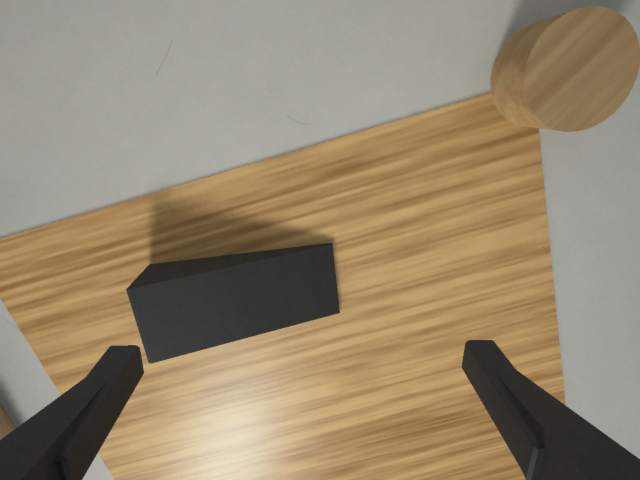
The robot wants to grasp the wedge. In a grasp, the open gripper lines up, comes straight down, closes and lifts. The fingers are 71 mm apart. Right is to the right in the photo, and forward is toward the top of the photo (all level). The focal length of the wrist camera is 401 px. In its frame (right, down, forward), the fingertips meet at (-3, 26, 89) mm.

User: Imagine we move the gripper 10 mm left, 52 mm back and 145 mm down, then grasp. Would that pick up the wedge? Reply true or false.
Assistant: false

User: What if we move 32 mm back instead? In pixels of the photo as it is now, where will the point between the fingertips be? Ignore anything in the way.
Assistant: (306, 464)

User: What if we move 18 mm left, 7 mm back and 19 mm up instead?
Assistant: (206, 454)

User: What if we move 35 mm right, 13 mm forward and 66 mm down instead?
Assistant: (400, 215)

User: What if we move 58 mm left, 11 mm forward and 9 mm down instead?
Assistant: (50, 298)

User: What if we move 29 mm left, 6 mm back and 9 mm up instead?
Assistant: (161, 414)

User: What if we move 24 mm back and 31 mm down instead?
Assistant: (305, 362)

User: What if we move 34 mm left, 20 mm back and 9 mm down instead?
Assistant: (172, 405)

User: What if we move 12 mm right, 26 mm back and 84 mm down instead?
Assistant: (333, 291)
